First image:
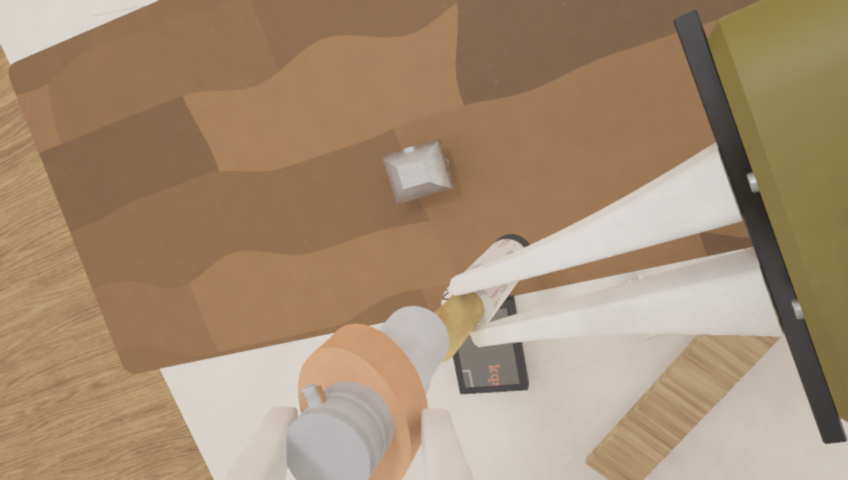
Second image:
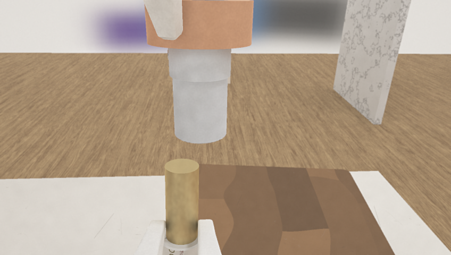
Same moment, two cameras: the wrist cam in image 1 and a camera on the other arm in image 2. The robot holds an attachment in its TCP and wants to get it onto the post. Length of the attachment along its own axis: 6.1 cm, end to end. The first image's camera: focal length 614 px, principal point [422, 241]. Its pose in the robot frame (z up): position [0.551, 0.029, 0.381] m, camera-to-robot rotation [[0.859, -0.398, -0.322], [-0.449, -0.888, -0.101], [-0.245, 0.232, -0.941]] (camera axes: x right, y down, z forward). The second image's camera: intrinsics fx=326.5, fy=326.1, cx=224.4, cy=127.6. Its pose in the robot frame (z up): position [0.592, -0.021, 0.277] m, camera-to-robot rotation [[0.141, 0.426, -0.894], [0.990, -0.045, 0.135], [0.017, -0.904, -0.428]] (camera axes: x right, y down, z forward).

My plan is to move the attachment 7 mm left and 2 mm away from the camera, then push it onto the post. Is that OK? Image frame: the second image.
Not yet. Swing the attachment's rear end 4° away from the camera, pivoting on its leading end. Then make that move, and guide it straight on.
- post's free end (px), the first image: [436, 342]
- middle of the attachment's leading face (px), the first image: [416, 337]
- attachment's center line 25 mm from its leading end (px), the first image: [387, 376]
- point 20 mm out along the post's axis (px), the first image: [412, 369]
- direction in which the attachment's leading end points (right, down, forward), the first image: [0.28, -0.24, 0.93]
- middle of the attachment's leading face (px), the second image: [200, 132]
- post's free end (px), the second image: [182, 165]
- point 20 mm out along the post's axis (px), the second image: [181, 117]
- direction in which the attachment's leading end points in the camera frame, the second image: [-0.02, 0.92, 0.39]
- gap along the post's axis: 15 mm
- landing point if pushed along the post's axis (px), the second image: [200, 168]
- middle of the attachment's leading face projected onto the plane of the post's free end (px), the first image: [433, 319]

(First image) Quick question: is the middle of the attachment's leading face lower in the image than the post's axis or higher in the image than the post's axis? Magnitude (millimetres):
7 mm higher
